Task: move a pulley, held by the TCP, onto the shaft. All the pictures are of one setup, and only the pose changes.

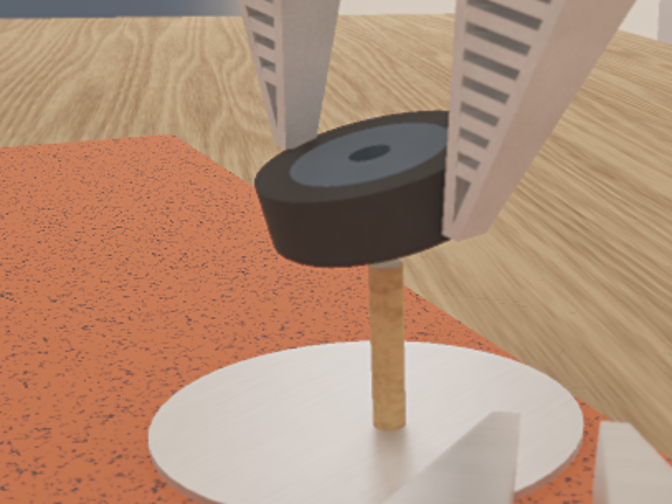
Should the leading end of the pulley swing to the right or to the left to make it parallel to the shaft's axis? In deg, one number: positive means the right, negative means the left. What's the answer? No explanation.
-12.6
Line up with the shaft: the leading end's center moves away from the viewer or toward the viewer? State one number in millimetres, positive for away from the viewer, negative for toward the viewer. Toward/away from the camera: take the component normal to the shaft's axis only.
2
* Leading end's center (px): [386, 216]

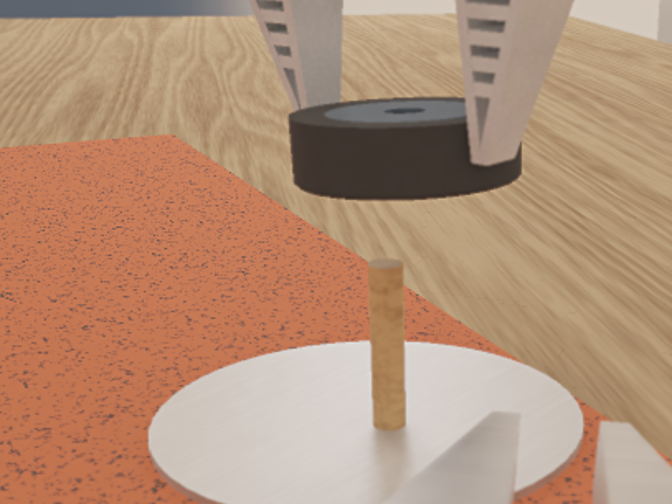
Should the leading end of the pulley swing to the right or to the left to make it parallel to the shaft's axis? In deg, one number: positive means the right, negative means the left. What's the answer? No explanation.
-1.9
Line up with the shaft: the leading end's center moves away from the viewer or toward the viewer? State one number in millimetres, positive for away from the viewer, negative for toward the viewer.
-5
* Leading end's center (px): [408, 178]

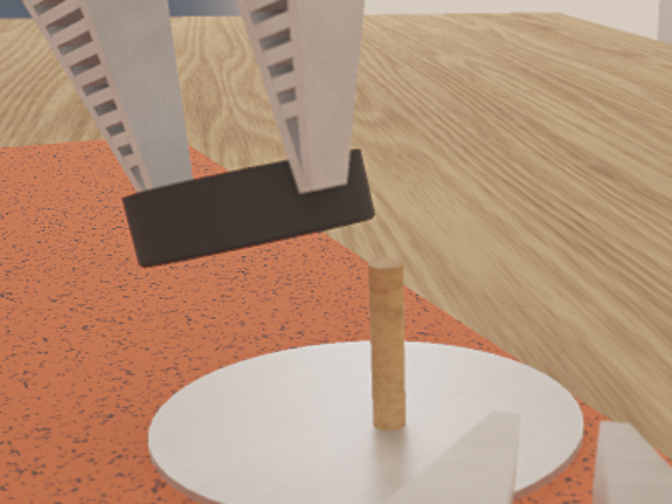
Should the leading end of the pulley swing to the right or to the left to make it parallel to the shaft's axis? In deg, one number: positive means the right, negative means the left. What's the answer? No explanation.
-10.5
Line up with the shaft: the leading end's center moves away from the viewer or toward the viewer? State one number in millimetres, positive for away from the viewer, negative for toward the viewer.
6
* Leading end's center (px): [259, 243]

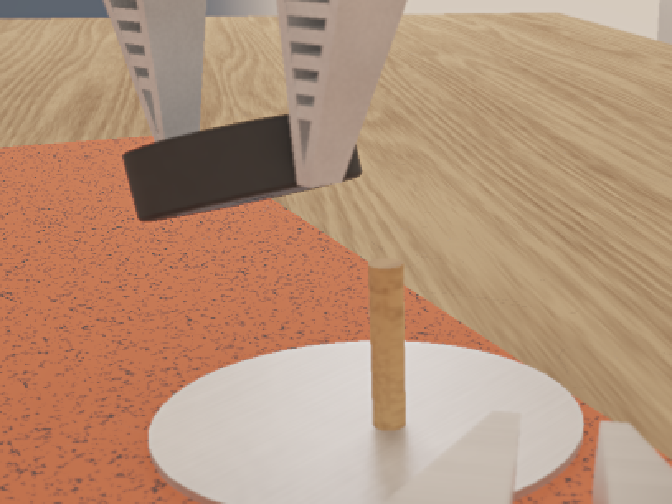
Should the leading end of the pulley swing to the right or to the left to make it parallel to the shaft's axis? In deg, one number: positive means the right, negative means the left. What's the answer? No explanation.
-10.5
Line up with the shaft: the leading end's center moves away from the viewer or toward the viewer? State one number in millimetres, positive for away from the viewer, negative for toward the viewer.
-10
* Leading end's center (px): [252, 199]

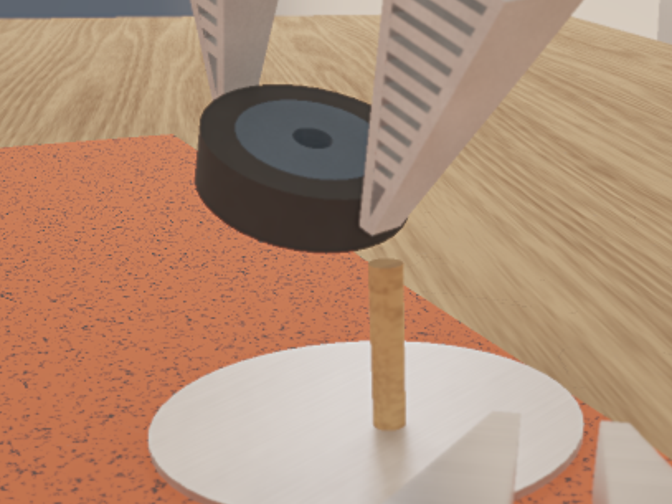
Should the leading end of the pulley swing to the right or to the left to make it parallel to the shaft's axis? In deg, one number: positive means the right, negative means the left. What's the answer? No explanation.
11.0
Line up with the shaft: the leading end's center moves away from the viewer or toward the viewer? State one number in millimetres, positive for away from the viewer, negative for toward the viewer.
-22
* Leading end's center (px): [303, 193]

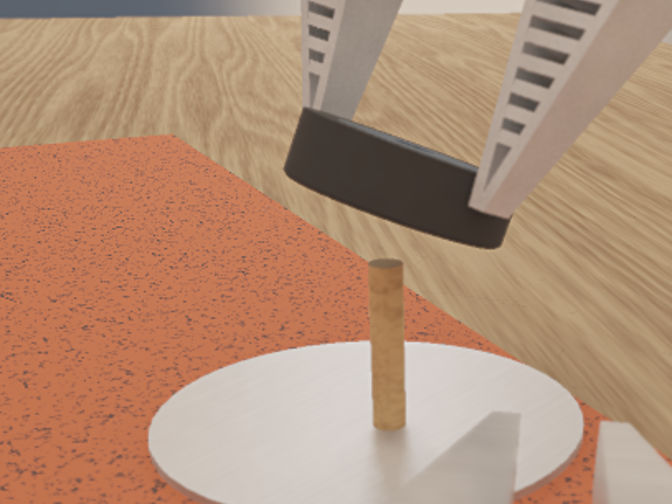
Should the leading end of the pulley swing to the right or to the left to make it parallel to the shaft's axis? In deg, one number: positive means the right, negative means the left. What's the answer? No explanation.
20.2
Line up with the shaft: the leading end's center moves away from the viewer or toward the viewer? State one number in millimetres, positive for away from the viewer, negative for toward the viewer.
-1
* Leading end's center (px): [392, 210]

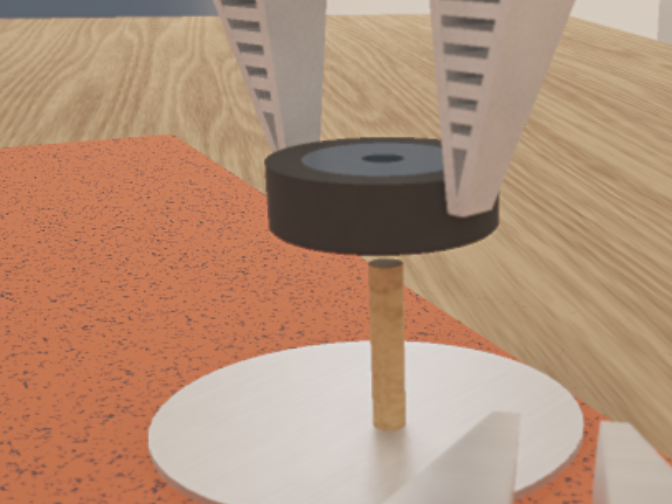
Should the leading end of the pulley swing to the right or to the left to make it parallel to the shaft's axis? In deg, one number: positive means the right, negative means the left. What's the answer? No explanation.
0.0
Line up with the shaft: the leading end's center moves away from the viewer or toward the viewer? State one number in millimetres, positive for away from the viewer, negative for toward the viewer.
0
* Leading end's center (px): [384, 225]

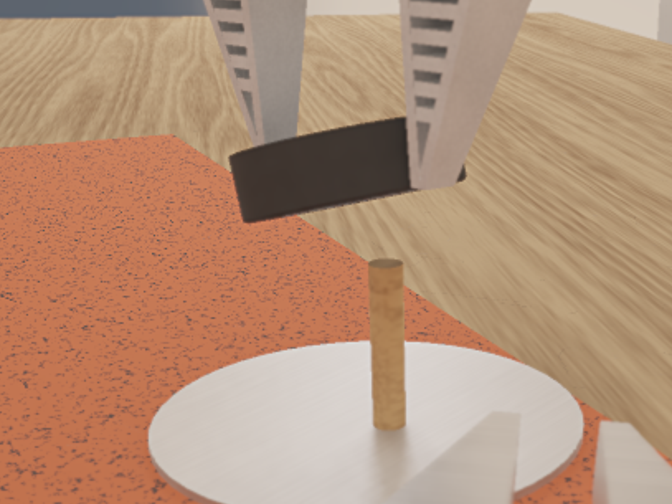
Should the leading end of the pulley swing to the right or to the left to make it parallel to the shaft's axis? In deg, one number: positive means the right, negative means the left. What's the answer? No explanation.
-10.3
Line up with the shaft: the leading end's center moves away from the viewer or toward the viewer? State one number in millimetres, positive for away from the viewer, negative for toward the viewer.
-5
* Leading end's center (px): [356, 202]
